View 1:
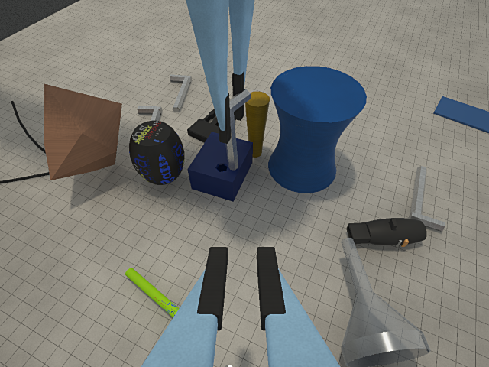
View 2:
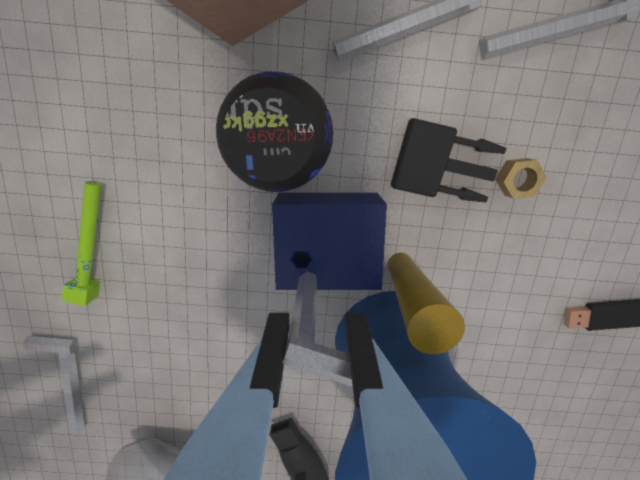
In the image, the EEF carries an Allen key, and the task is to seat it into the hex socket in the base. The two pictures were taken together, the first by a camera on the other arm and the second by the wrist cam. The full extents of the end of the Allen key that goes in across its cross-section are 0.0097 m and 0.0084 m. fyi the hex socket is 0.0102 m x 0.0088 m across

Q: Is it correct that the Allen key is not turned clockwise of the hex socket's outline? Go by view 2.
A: No
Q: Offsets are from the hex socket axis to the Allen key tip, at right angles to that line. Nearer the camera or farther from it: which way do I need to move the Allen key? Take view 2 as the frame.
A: Nearer the camera.
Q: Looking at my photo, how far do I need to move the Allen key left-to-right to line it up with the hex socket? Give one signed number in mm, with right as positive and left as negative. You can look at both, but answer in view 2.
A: -4.4 mm
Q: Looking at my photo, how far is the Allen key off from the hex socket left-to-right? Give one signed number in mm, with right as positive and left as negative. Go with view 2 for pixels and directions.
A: +4.4 mm
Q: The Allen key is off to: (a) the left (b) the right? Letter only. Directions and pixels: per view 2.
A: b
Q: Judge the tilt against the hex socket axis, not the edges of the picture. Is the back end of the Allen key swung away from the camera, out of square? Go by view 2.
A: No
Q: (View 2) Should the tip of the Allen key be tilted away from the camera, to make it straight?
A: No
